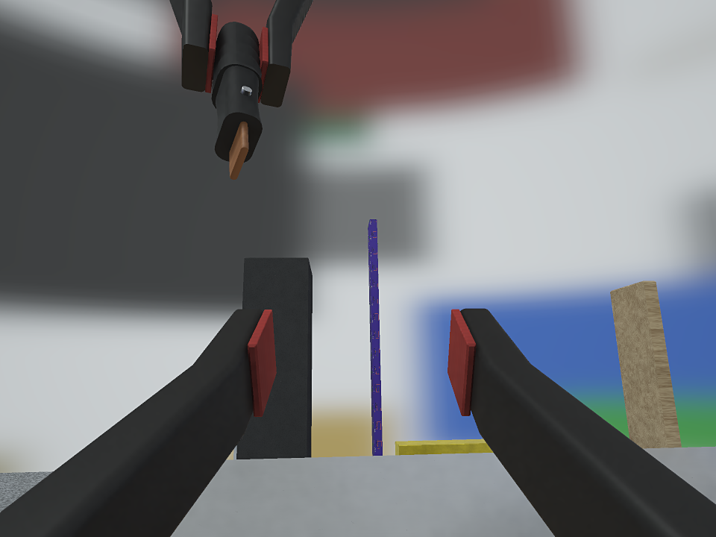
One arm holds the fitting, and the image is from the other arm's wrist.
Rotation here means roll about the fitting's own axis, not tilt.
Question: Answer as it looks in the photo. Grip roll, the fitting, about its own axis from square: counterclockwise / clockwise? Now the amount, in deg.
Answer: Clockwise, 9 degrees

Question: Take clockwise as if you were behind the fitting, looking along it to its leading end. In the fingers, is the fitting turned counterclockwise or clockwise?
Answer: Counterclockwise

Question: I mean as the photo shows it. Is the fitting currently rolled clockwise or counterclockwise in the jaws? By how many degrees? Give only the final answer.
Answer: Clockwise, 9 degrees
